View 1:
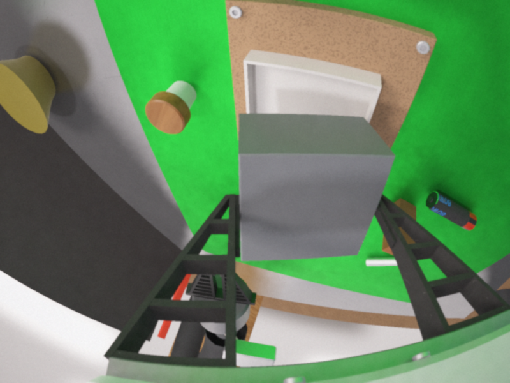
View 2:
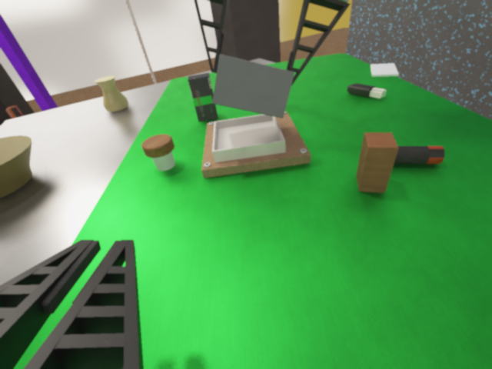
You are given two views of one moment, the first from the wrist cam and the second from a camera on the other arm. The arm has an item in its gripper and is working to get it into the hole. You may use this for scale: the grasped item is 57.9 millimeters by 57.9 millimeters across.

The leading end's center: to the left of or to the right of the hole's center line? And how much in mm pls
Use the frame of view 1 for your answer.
2.5 mm right

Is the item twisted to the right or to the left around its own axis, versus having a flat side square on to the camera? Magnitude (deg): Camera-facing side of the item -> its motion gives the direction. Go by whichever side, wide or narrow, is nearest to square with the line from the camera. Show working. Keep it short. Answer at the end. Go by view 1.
Across its leading end, its midline runs from [240, 167] to [350, 167]
Square to the camera, that would run from [244, 182] to [351, 151]
So it's rolled about 20° to the right
=> 20 degrees right

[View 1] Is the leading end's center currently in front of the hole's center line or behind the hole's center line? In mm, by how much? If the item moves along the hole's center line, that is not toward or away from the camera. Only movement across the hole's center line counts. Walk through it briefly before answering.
View 1: leading end at [297, 166], hole at [304, 122]
View 2: leading end at [245, 109], hole at [245, 130]
Let g be the gap along the axis, d the offset away from view 1's camera, and s the offset to the right in view 1
s ≈ 2.5 mm
In view 1 it looks 22.1 mm out along the axis: 0.67 g + 0.74 d - 0.01 s = 22.1
In view 2 it looks 18.5 mm out along the axis: 0.9 g - 0.43 d - 0.03 s = 18.5
Solving: g = 24.4 mm, d = 7.8 mm
=> 7.8 mm behind

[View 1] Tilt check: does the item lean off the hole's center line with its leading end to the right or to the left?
left

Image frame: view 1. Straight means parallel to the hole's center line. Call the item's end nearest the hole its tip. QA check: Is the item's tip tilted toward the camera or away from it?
The tip is tilted 20° away from the camera.

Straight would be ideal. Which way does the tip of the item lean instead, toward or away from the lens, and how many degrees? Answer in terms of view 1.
Away from the lens, 20°
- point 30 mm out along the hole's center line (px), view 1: [292, 164]
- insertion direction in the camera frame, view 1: [0.31, -0.80, 0.52]
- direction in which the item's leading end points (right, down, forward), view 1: [-0.04, -0.63, 0.77]
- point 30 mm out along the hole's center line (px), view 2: [241, 100]
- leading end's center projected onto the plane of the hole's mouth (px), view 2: [248, 133]
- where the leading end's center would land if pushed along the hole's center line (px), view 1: [306, 134]

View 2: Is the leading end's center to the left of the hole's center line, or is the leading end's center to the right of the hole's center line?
right

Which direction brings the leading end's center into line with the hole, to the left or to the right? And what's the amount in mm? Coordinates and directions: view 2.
2.0 mm left

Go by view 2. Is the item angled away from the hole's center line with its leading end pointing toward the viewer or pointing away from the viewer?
toward

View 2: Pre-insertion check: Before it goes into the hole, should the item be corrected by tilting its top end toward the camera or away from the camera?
Its top end should be tilted 19° toward the camera.
